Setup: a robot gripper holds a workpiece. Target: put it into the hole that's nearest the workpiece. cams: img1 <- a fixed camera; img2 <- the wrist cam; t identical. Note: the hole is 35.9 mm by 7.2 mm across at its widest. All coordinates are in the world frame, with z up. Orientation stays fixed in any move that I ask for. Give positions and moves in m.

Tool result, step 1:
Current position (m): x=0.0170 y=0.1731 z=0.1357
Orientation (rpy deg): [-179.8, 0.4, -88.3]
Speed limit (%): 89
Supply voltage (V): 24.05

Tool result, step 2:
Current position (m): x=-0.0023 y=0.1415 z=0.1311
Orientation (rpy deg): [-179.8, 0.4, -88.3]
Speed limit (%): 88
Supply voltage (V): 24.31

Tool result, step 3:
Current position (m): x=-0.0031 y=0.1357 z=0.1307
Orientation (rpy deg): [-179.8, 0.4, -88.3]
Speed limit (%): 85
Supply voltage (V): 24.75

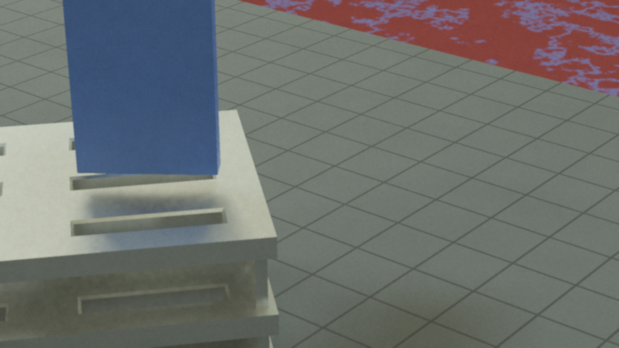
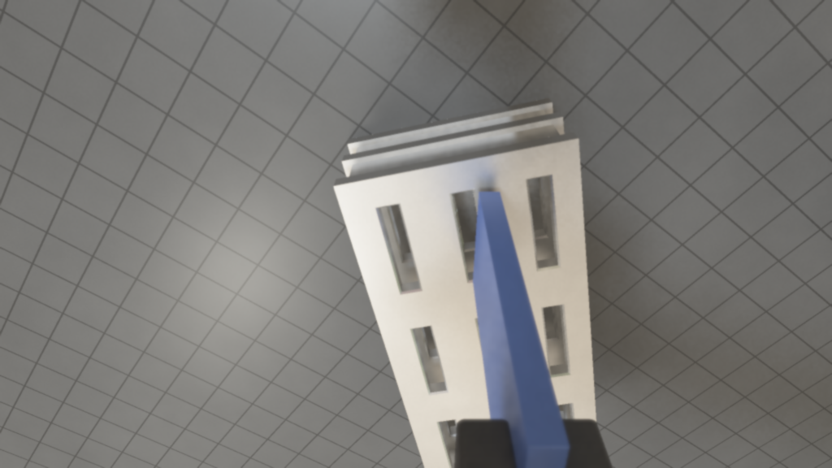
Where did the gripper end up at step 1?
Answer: x=0.0170 y=0.1731 z=0.1357
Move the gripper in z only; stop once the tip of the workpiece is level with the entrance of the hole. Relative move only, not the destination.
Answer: x=0.0000 y=0.0000 z=-0.0046
